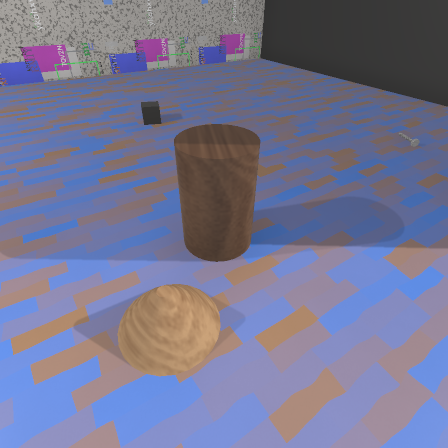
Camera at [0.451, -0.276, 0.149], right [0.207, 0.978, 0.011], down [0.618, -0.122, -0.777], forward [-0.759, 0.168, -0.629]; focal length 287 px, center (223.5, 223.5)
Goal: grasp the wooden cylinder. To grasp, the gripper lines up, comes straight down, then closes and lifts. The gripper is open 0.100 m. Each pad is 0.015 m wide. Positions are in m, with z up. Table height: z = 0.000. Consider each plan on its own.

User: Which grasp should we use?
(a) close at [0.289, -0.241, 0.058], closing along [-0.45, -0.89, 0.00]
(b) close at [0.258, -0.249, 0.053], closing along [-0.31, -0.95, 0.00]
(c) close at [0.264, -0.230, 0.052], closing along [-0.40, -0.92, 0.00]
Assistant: (a)

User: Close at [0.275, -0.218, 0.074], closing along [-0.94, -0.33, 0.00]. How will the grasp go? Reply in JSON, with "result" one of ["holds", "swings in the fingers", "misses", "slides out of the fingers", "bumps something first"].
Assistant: {"result": "slides out of the fingers"}

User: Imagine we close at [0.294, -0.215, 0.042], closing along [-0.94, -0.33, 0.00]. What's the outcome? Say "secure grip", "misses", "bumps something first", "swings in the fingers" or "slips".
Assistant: slips

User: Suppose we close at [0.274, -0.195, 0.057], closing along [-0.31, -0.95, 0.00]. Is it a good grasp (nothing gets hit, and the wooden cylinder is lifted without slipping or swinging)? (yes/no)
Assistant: no

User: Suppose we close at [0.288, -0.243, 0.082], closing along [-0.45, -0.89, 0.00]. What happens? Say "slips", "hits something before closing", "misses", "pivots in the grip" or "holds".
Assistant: misses

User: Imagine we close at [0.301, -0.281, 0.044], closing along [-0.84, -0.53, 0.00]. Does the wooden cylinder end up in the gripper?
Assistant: No
